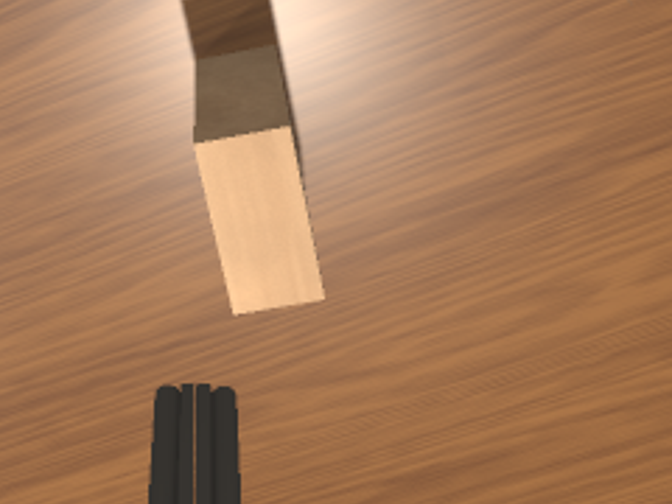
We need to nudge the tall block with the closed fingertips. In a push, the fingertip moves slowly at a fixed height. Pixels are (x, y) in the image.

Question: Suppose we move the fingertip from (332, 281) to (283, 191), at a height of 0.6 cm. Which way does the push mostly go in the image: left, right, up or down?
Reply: up

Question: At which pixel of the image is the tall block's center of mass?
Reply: (255, 171)

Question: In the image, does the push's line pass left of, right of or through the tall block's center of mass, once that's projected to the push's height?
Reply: Through it

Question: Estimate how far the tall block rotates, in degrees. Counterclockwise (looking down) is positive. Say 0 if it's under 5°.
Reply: 0
